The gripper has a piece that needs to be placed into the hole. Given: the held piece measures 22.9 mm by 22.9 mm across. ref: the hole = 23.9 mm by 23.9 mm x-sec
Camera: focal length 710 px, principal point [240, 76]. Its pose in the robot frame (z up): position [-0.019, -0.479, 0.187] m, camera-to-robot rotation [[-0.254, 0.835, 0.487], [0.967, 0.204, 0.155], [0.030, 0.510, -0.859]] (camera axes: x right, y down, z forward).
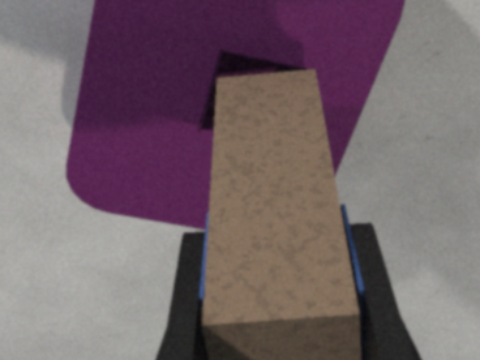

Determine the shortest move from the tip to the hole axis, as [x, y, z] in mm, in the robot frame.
[4.3, -1.6, 0.0]

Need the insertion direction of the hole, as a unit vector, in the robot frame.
[0.00, 0.00, -1.00]

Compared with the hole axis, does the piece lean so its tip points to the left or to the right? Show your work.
Tip at [270, 114]
50 mm back along its center line: [279, 267]
If it were straight, that would be at [288, 269]
The difference has a component of 8.8 px to the left
At about 5.56 px/mm, that's 8.8 / 5.56 = 1.6 mm
Its rear end leans asin(1.6 / 50) = 2° that way, so its tip points to the right
So: Right

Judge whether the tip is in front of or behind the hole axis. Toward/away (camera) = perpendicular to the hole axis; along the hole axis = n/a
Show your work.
Tip at [270, 114], hole at [256, 102]
Gap along the axis ≈ 11.2 mm
Pushed straight in, it lands at [267, 90]
Its miss has a component of 11.6 px toward the viewer
Scale that way ≈ 3.3 px/mm
Offset = 11.6 / 3.3 = 3.5 mm
So: In front

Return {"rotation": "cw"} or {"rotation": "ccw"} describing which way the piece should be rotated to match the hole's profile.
{"rotation": "cw"}

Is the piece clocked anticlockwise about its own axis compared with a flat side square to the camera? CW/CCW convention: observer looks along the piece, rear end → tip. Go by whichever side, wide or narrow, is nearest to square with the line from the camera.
Yes

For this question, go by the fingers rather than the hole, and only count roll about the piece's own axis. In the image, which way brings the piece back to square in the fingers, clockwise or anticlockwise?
clockwise

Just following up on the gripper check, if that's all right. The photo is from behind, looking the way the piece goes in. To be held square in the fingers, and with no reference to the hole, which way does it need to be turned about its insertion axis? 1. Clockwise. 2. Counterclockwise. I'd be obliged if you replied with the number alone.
1

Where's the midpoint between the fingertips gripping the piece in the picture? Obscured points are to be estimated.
[278, 251]

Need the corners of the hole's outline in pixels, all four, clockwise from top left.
[222, 53], [315, 73], [287, 148], [200, 131]

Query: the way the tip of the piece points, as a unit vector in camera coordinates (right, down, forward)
[0.00, -0.50, 0.87]
